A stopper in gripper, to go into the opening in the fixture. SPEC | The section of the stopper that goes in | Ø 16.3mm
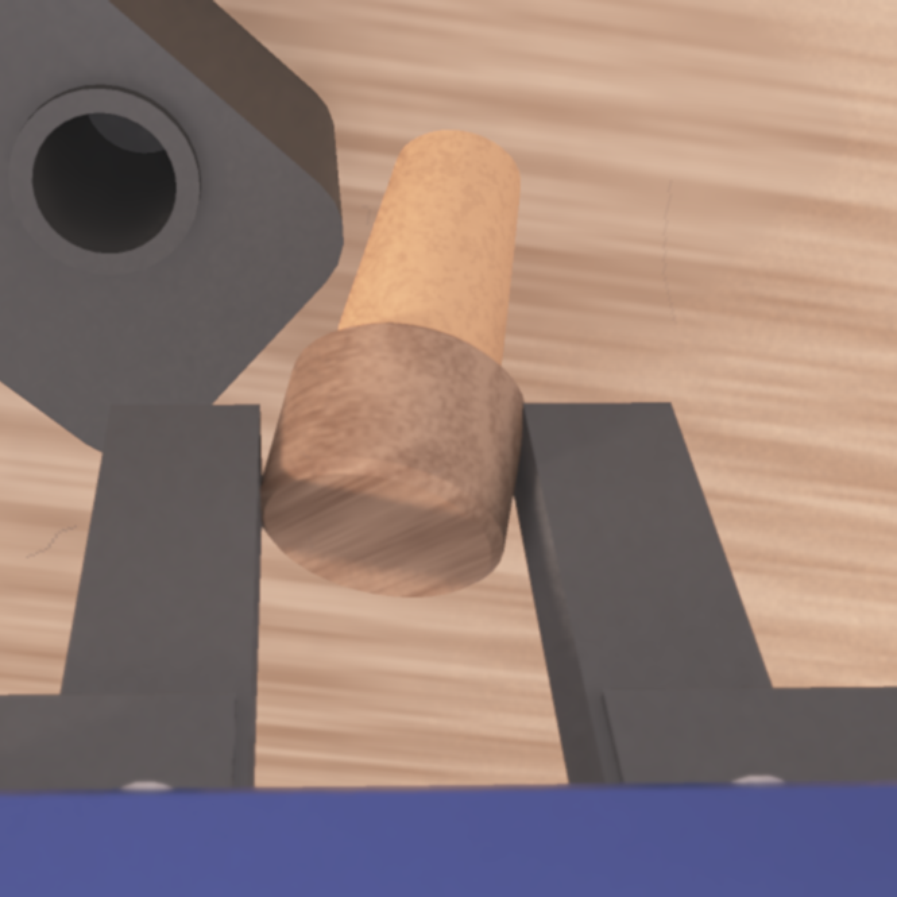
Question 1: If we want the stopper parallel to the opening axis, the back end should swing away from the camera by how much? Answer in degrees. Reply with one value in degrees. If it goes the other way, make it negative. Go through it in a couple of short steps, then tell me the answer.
Leading end at [457, 178]
30 mm back along its center line: [407, 401]
If it were straight, that would be at [491, 275]
The difference has a component of 149.1 px away from the camera
At about 10.12 px/mm, that's 149.1 / 10.12 = 14.7 mm
Its back end leans asin(14.7 / 30) = 29° that way, so its leading end points toward the camera
=> -29
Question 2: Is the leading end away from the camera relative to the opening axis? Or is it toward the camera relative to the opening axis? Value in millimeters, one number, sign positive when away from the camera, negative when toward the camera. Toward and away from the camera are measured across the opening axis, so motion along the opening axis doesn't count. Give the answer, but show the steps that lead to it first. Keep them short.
Leading end at [457, 178], opening at [104, 184]
Gap along the axis ≈ 14.1 mm
Pushed straight in, it lands at [445, 143]
Its miss has a component of 63.4 px toward the camera
Scale that way ≈ 8.49 px/mm
Offset = 63.4 / 8.49 = 7.5 mm
=> -7.5
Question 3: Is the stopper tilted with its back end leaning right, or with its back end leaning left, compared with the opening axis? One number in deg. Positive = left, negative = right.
+11
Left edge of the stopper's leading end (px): [395, 165]
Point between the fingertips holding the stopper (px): [389, 447]
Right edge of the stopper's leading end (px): [519, 191]
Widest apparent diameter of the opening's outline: 148 px
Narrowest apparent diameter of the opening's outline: 137 px
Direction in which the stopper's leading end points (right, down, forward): [0.21, -0.83, 0.52]
